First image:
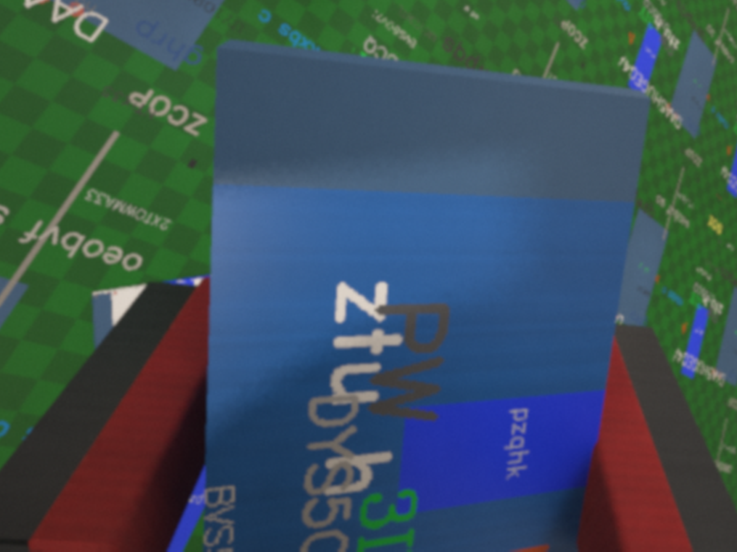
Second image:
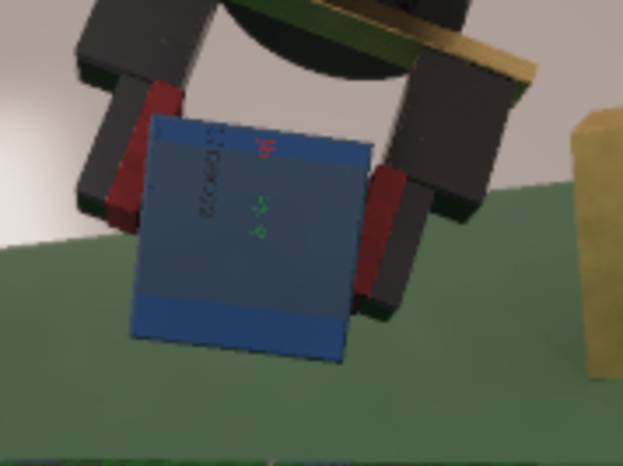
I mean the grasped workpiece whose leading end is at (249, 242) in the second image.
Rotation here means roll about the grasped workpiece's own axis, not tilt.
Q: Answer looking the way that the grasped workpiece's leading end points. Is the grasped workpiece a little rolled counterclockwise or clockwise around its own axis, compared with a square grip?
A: clockwise
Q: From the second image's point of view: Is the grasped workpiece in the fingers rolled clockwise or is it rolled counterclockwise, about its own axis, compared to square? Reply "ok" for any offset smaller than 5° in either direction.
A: counterclockwise
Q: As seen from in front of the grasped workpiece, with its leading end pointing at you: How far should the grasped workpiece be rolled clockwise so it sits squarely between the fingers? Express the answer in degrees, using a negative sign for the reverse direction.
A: 13
